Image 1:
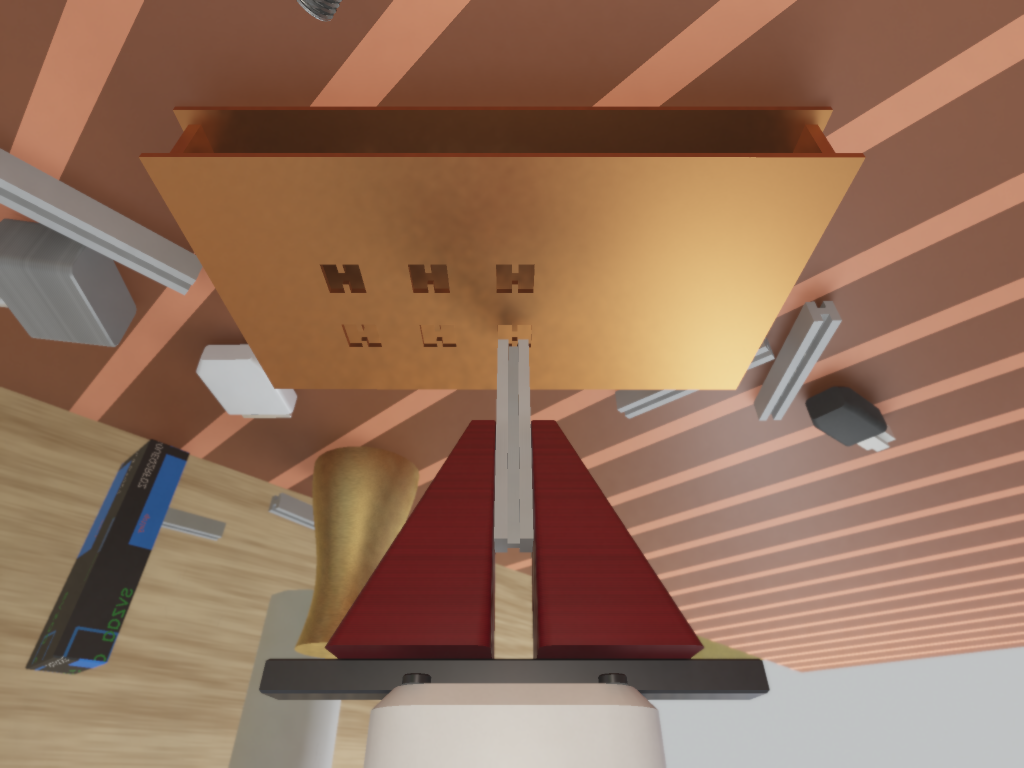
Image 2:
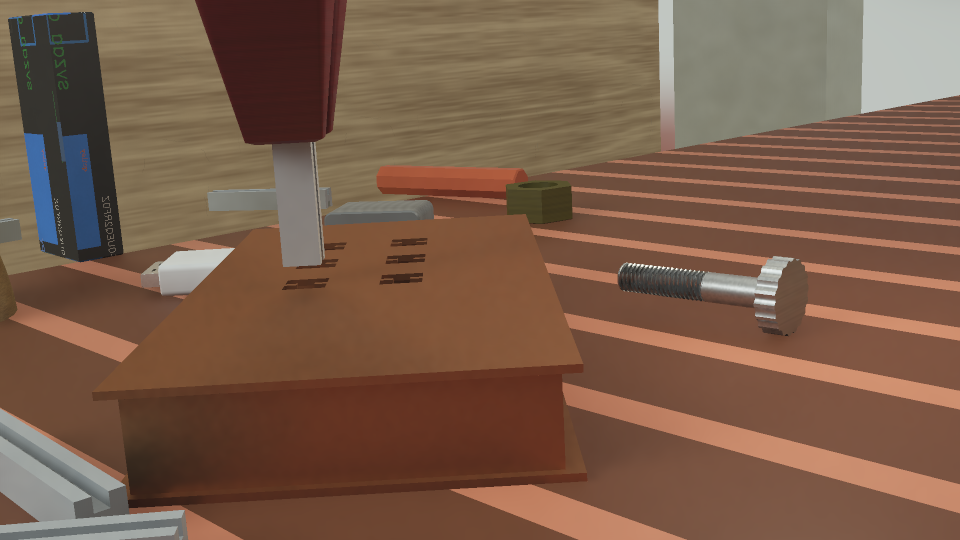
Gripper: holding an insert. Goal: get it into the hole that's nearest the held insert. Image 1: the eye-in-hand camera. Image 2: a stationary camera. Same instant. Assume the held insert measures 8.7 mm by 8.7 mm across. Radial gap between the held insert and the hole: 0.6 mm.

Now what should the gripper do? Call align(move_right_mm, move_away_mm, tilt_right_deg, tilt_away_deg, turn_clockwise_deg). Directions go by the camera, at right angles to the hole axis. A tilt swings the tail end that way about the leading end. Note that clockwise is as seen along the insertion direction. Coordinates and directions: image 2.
align(-0.1, -0.4, 0, 0, 0)
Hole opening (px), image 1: (514, 336)
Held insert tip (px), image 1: (513, 349)
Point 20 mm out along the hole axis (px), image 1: (514, 391)
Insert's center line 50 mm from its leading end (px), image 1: (513, 512)
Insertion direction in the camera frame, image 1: [0.00, -0.80, 0.59]
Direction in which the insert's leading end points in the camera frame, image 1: [0.00, -0.80, 0.60]
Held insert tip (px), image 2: (304, 262)
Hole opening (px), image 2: (306, 283)
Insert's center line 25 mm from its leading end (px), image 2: (295, 155)
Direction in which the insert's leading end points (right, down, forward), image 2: [0.05, 0.98, 0.22]
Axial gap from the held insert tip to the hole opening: 0.0051 m
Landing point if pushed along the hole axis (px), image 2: (306, 283)
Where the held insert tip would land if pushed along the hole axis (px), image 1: (513, 336)
